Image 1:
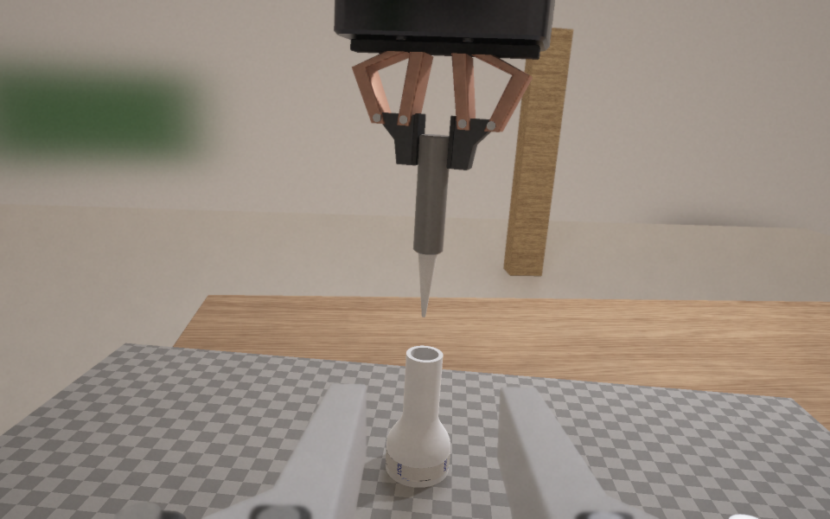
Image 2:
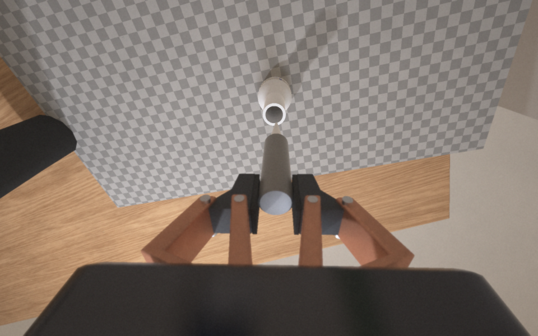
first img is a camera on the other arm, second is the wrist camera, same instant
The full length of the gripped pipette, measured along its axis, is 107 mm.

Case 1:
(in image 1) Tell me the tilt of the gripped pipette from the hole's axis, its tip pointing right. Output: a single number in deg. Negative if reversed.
0
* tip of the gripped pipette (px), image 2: [276, 123]
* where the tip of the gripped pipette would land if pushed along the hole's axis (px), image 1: [421, 353]
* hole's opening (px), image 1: [424, 353]
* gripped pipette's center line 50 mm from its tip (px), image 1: [428, 235]
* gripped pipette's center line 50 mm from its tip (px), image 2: [276, 149]
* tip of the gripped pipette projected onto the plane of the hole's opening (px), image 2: [276, 114]
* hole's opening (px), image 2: [274, 114]
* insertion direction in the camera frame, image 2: [0.03, -0.54, 0.84]
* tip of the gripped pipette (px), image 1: [423, 316]
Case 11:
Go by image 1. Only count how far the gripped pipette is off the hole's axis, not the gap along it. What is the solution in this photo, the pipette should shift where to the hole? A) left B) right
B
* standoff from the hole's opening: 24 mm
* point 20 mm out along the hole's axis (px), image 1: [426, 323]
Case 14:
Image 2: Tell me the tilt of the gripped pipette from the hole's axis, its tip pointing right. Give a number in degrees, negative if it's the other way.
0
